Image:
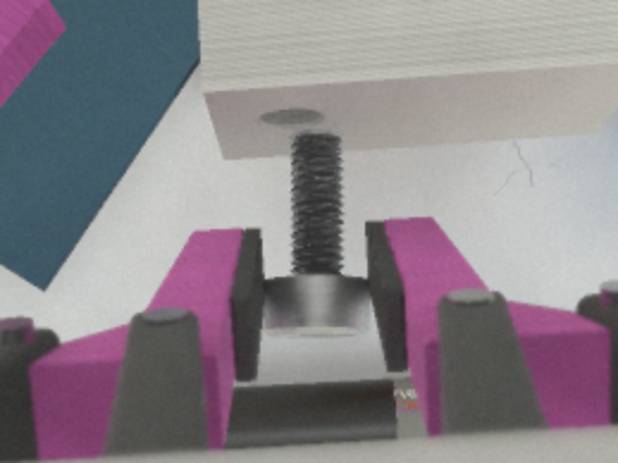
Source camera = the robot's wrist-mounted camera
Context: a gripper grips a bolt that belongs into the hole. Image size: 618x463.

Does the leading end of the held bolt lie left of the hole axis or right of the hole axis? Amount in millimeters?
right, 3.6 mm

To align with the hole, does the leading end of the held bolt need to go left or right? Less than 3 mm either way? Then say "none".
left

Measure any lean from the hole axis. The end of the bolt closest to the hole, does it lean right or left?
It leans right.

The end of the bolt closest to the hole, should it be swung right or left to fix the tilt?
It should be swung left.

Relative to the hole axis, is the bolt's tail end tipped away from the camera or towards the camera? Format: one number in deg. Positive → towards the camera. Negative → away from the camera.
-4.4

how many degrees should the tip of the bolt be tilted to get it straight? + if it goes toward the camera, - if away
-4.4°

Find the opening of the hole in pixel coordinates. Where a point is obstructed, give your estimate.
[290, 119]

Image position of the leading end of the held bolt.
[316, 135]

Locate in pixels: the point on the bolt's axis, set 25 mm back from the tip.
[317, 307]

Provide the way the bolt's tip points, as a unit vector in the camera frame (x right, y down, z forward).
[-0.01, -0.99, 0.16]

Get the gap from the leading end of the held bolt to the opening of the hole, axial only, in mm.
2.6 mm

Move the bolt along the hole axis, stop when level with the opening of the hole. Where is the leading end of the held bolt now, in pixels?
[315, 117]

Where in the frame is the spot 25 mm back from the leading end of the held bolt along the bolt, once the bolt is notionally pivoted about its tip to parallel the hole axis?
[329, 305]
